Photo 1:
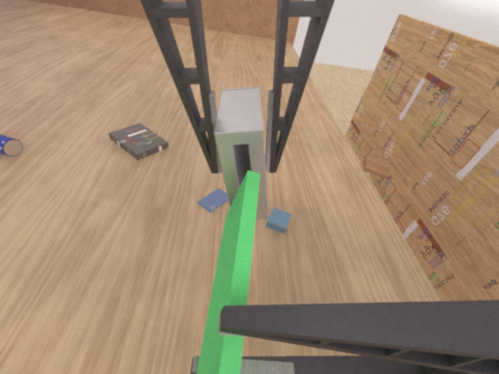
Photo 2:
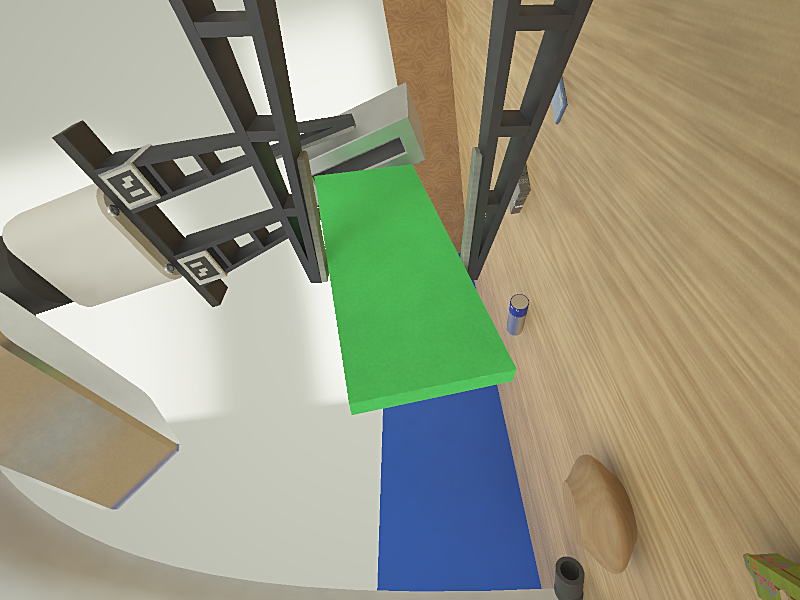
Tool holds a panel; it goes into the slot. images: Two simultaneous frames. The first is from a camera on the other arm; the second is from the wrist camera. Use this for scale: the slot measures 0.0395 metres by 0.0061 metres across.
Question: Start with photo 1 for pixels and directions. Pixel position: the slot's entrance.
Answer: (245, 183)
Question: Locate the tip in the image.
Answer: (240, 198)
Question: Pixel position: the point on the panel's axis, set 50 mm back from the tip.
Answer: (220, 329)
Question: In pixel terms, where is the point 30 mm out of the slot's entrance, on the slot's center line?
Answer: (245, 238)
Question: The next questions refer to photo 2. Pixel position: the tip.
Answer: (364, 175)
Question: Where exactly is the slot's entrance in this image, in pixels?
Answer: (357, 164)
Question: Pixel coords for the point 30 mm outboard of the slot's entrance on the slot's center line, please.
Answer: (351, 202)
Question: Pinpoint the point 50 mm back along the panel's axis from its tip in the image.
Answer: (390, 255)
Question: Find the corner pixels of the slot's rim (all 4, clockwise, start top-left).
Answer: (311, 177), (399, 137), (405, 152), (319, 189)
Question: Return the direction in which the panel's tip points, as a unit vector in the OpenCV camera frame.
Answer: [-0.22, -0.71, 0.67]
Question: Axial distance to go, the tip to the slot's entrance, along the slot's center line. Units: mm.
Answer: 6.9 mm
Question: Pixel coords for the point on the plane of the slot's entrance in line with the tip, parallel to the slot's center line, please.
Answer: (365, 167)
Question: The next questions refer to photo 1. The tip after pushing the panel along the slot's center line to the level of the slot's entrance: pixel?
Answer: (240, 187)
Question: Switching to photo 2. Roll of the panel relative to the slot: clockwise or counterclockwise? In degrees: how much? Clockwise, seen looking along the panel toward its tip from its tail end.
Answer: clockwise, 23°
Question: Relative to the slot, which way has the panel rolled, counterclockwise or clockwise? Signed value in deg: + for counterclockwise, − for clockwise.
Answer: -23
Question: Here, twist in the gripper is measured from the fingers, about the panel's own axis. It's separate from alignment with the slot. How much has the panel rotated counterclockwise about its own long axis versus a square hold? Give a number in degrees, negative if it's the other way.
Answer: 0
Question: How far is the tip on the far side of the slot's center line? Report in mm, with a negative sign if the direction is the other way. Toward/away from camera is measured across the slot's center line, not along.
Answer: 0.6
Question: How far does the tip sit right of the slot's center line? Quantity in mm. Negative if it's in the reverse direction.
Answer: 3.3
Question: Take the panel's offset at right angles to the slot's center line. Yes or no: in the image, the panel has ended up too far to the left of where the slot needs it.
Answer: No
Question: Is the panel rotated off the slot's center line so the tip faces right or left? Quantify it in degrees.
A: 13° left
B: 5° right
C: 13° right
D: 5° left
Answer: A
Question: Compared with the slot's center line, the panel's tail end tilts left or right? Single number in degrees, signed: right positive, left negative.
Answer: 13
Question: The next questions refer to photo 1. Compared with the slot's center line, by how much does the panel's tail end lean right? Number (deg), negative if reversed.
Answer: -6
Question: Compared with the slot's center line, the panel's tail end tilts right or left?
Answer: left
